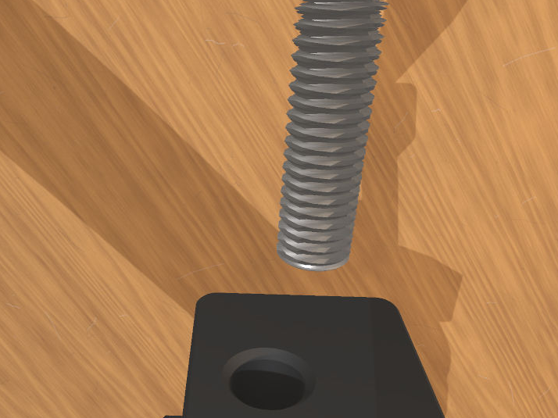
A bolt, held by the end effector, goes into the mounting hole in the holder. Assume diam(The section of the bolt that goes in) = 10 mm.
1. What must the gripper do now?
Move the bolt 4.4 mm left and 5.3 mm toward the camera. Then push it straight in.
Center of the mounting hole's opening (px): (268, 376)
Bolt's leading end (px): (312, 254)
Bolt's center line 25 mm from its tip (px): (335, 56)
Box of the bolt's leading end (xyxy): [276, 237, 348, 272]
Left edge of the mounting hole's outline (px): (230, 372)
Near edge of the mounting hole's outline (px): (265, 402)
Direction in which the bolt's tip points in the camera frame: [-0.03, 0.86, 0.51]
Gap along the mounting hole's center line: 17.3 mm
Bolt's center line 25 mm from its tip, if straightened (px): (335, 55)
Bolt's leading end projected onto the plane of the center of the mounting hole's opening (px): (300, 356)
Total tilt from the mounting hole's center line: 0°
